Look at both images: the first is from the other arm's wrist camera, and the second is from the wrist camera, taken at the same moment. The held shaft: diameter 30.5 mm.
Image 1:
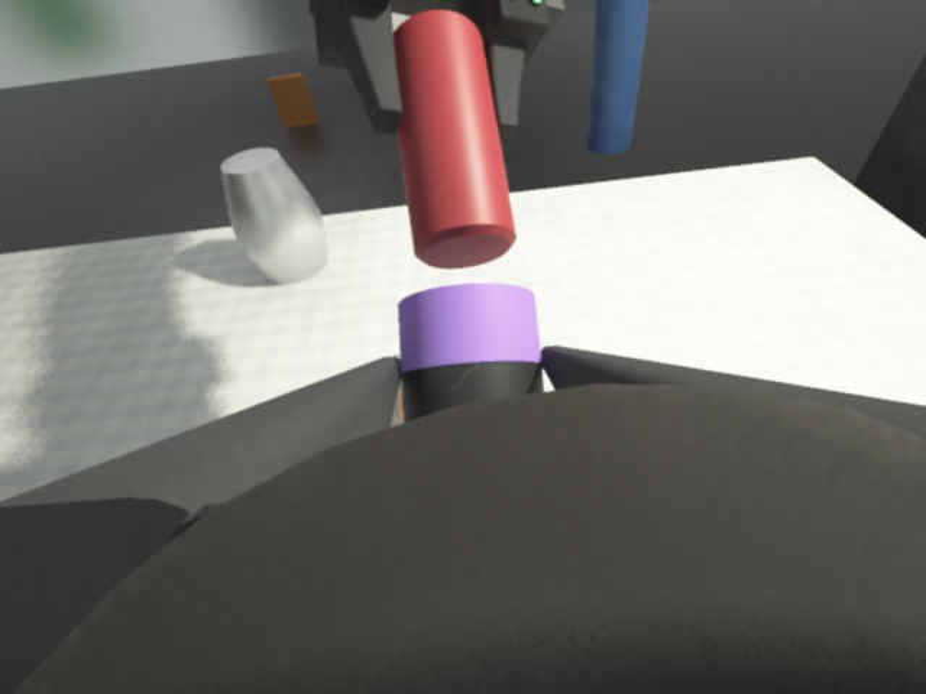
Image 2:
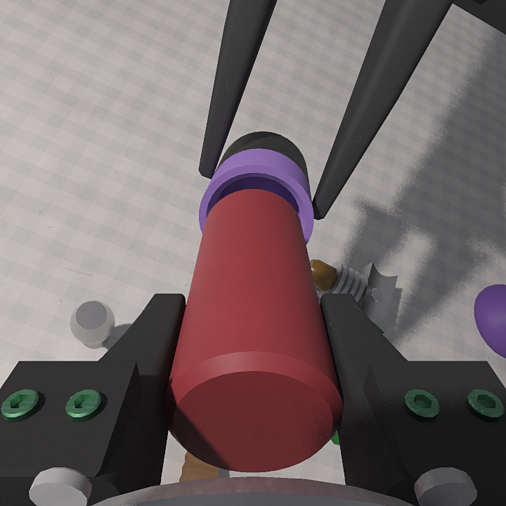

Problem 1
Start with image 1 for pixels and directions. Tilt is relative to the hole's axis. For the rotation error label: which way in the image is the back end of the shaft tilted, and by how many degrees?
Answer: Left, 4°

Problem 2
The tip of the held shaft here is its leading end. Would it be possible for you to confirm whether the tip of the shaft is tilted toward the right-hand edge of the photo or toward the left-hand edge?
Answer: It is tilted toward the right-hand edge.

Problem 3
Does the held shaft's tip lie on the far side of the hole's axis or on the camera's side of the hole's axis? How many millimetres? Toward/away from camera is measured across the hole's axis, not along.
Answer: camera's side, 2.8 mm

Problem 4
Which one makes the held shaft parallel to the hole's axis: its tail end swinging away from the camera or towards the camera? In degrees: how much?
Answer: 0°
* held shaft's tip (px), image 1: [466, 253]
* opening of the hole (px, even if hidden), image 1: [466, 303]
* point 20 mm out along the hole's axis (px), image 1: [461, 239]
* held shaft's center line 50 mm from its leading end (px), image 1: [442, 101]
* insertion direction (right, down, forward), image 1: [0.07, 0.99, -0.15]
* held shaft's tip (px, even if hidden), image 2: [253, 232]
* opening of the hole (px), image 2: [255, 221]
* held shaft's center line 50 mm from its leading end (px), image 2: [253, 345]
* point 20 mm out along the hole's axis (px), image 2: [251, 248]
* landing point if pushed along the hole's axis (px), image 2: [256, 213]
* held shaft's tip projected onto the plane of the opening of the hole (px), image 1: [470, 300]

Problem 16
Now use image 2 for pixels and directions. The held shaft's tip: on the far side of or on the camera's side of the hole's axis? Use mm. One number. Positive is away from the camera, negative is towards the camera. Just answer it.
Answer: -2.9

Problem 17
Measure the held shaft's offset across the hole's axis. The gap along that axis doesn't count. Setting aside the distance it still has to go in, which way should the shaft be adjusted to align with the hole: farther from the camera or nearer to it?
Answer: Farther

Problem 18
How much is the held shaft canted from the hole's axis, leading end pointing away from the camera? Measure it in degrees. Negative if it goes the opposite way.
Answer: -1

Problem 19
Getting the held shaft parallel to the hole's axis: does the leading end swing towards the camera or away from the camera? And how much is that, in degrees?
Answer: away, 1°
